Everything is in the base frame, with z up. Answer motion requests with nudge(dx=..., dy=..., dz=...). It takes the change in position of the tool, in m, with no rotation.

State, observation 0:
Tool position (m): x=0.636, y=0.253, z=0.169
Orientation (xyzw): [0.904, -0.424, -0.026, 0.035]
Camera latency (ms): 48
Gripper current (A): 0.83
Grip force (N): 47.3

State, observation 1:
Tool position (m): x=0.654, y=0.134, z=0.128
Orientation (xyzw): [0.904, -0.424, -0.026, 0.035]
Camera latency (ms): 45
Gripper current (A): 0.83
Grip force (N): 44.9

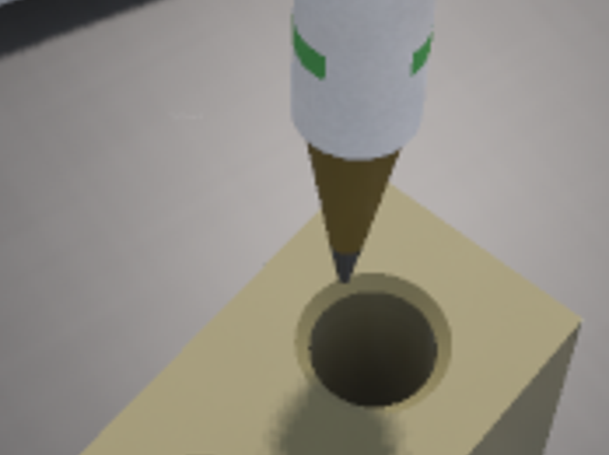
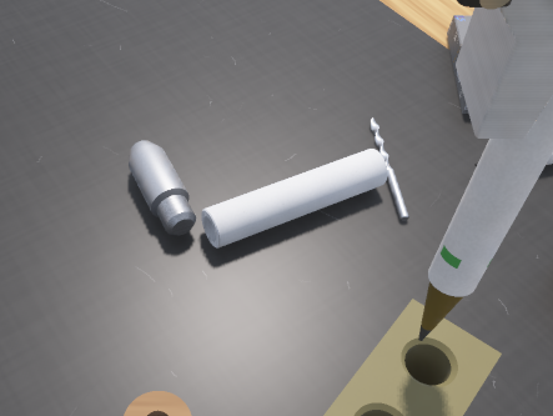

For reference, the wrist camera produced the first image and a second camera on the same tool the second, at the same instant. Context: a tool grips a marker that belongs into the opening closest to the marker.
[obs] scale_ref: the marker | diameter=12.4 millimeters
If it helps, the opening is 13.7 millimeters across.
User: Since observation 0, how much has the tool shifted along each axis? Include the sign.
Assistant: x=0.018, y=-0.119, z=-0.041
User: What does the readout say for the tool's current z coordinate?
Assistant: 0.128
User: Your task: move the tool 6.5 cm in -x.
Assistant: nudge(dx=-0.065, dy=0.000, dz=0.000)
